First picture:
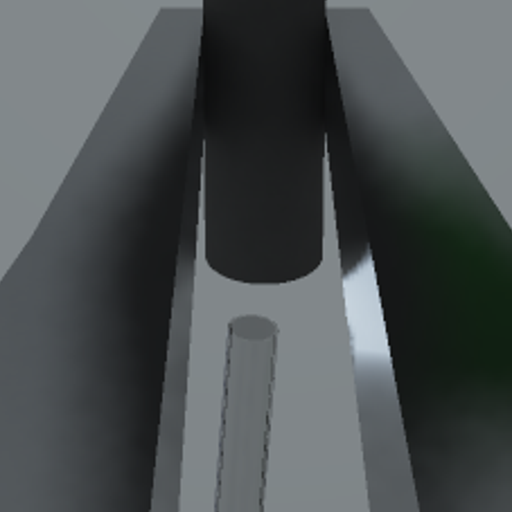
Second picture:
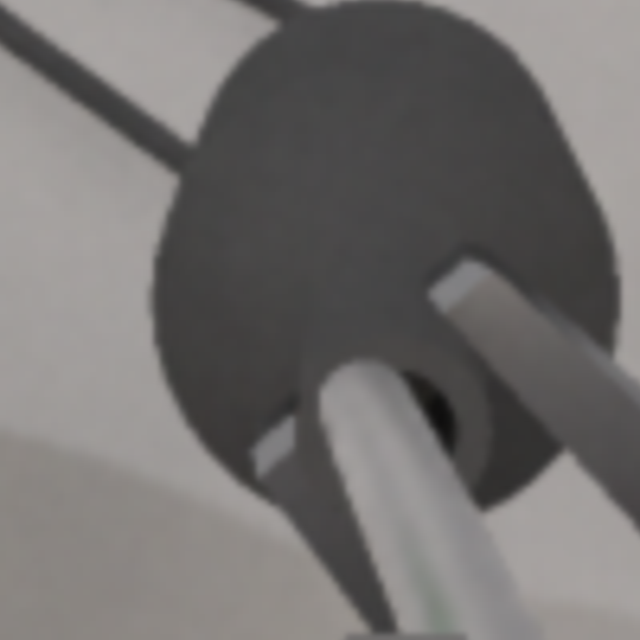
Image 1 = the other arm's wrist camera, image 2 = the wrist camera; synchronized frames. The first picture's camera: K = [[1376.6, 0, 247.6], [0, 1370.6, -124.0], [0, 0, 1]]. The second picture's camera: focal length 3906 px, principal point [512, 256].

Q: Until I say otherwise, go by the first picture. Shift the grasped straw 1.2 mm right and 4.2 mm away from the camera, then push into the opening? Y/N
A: No. That move goes the wrong way. Swing the grasped straw's back end 4° right, pivoting on its tip. Move the grasped straw 1.2 mm right and 4.2 mm toward the camera. Then push it straight in.
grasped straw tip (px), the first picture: [253, 328]
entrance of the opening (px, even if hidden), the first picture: [263, 253]
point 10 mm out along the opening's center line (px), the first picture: [263, 331]
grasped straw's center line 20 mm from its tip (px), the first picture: [241, 474]
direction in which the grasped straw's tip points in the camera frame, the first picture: [0.07, -0.97, -0.22]
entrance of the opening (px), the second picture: [393, 432]
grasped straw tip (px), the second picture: [365, 406]
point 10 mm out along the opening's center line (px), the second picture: [394, 460]
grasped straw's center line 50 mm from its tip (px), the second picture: [429, 543]
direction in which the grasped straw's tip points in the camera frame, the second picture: [-0.10, -0.11, 0.99]
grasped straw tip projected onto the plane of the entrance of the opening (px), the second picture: [364, 375]
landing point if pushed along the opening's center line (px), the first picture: [253, 235]
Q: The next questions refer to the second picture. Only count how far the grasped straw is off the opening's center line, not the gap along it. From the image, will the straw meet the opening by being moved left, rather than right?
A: No
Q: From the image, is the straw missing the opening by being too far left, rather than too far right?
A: Yes
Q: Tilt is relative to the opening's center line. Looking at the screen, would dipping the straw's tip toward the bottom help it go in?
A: No
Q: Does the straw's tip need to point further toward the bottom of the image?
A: No
